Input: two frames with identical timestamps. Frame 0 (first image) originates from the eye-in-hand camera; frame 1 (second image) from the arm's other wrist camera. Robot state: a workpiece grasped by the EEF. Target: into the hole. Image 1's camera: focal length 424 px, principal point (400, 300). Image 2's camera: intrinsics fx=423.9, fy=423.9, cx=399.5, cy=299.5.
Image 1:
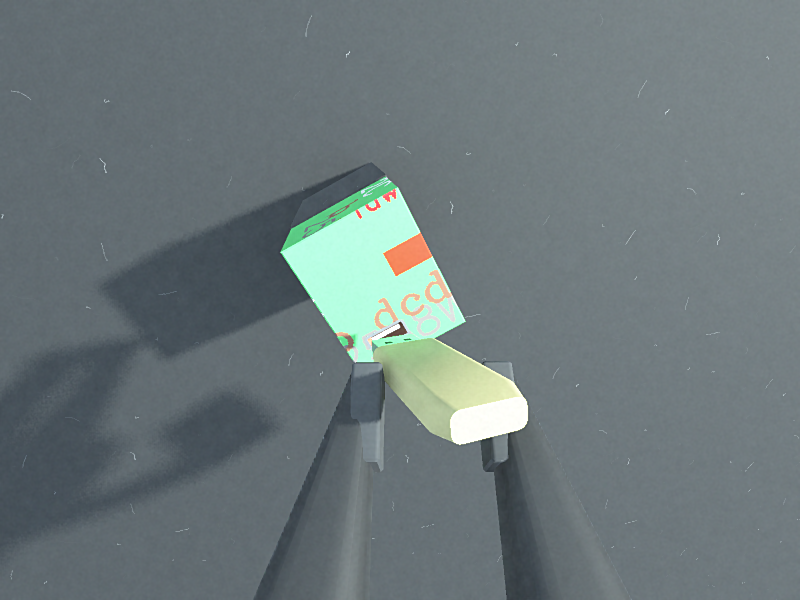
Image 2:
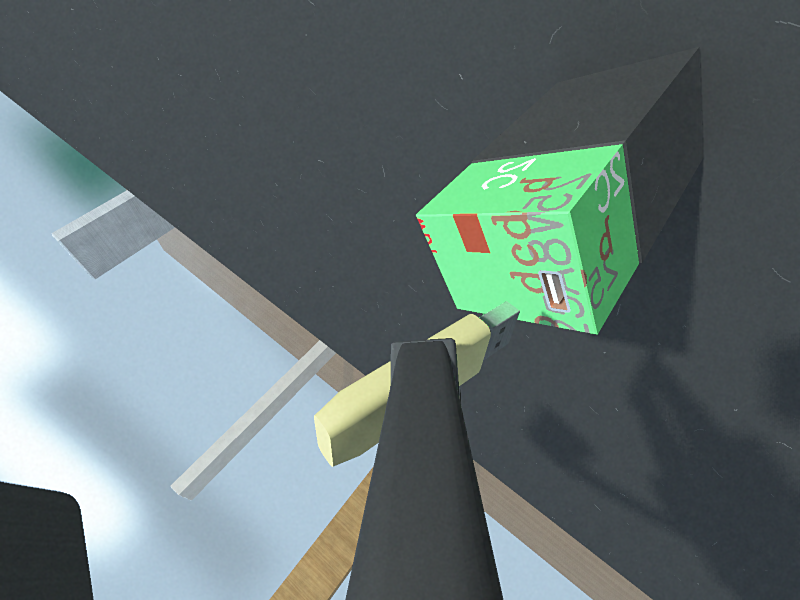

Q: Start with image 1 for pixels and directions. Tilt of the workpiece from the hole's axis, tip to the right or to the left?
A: left
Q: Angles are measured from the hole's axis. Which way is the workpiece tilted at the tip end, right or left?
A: Left
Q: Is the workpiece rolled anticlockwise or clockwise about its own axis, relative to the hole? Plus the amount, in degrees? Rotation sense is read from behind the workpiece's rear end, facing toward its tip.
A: 25° clockwise
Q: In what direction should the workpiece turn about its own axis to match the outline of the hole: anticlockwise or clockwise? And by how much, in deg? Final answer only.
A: 25° anticlockwise
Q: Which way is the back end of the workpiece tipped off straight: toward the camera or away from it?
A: The back end is tipped toward the camera.
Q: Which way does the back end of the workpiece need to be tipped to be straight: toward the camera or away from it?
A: The back end needs to be tipped away from the camera.
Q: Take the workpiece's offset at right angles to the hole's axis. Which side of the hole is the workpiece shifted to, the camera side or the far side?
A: The camera side, 5.0 mm.
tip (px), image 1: (392, 344)
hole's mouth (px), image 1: (387, 336)
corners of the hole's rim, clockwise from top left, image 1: (367, 339), (401, 321), (407, 332), (374, 350)
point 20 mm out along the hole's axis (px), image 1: (395, 368)
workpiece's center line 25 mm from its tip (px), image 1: (424, 369)
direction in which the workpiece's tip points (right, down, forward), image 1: [-0.31, -0.12, 0.94]
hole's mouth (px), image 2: (554, 291)
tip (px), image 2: (508, 322)
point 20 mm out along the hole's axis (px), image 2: (517, 343)
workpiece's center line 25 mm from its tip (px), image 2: (435, 369)
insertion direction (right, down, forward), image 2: [0.61, -0.64, 0.46]
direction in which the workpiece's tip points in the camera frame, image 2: [0.78, -0.40, 0.49]
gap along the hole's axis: 15.6 mm
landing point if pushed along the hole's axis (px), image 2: (536, 283)
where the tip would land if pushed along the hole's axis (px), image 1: (386, 321)
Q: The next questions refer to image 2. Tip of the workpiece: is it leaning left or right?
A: Right.
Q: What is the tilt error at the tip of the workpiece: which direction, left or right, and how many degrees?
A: Right, 15°
